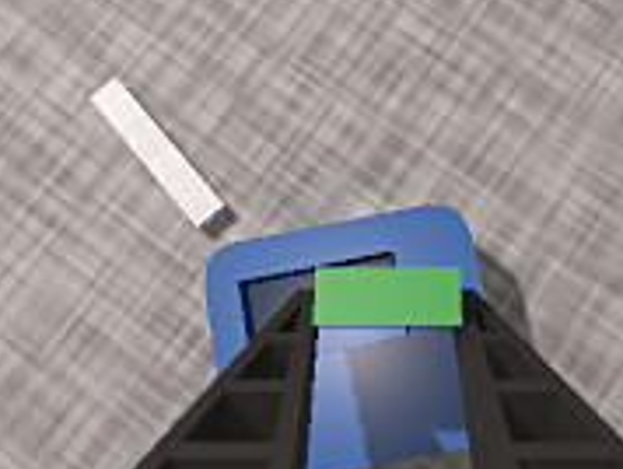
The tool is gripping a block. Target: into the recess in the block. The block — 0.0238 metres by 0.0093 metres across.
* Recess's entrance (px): (323, 308)
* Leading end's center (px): (384, 302)
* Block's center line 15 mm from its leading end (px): (386, 299)
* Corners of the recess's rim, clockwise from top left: (237, 281), (393, 250), (410, 336), (251, 367)
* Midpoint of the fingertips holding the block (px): (385, 299)
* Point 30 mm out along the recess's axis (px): (313, 301)
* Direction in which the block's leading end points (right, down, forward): [-0.01, 0.23, 0.97]
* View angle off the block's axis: 3 deg
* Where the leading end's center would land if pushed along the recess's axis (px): (383, 303)
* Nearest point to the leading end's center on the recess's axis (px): (322, 307)
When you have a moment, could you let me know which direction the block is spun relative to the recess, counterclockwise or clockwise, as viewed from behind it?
Clockwise
